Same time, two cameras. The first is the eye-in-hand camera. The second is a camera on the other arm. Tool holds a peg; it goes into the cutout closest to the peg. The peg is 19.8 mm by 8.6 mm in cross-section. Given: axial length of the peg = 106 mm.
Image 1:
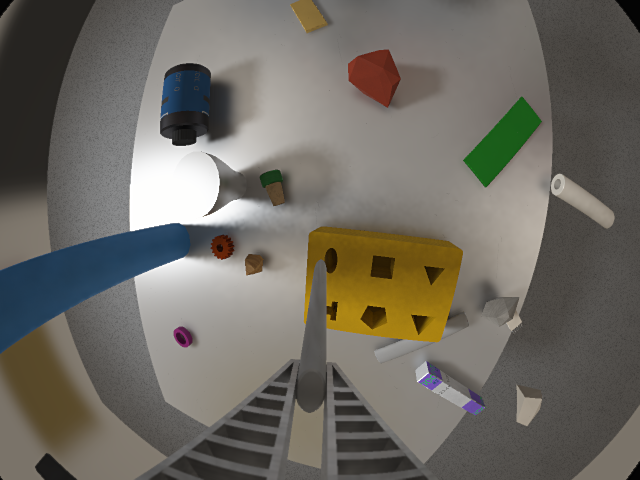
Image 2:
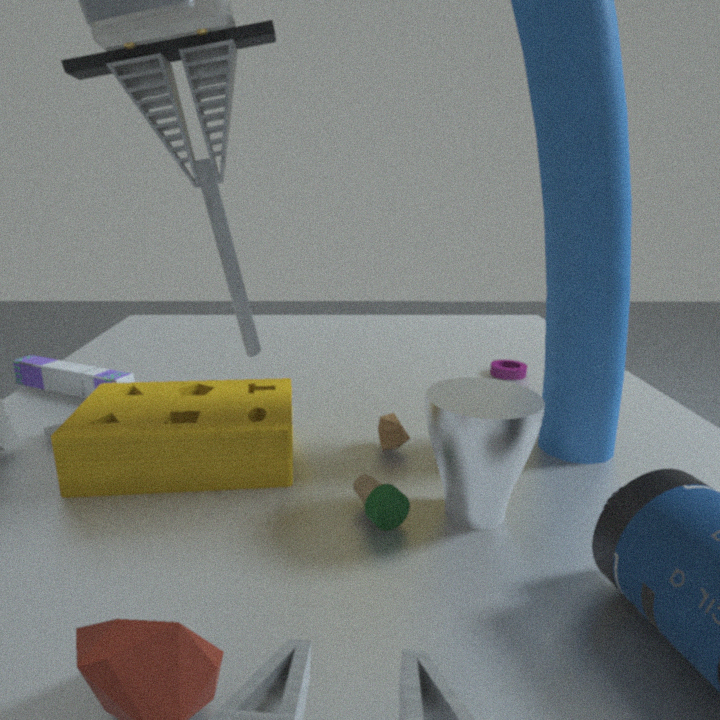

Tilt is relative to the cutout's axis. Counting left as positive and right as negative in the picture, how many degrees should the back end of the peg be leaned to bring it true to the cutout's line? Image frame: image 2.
-12°
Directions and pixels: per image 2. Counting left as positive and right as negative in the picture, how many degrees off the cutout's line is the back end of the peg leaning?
12°
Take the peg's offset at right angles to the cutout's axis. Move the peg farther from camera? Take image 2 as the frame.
Yes
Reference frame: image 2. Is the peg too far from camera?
No
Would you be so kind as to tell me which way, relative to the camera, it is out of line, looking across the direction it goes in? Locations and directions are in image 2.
Toward the camera
